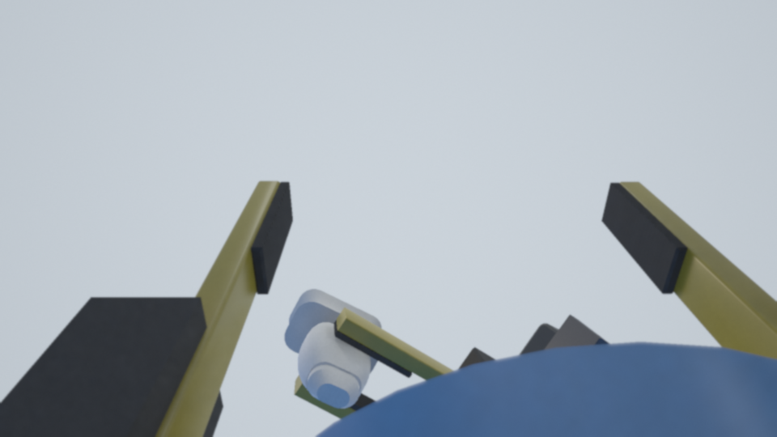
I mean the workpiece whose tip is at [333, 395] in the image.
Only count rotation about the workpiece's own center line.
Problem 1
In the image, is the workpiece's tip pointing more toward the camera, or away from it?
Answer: toward
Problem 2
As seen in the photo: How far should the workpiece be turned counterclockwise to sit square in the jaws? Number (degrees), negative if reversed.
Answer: -5
